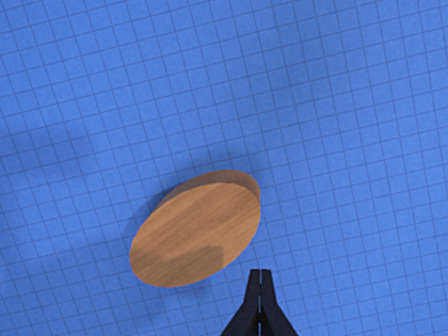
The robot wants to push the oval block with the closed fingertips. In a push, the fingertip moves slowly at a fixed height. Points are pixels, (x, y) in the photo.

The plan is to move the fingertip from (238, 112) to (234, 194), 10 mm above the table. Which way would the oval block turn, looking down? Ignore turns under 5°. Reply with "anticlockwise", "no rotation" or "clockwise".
clockwise
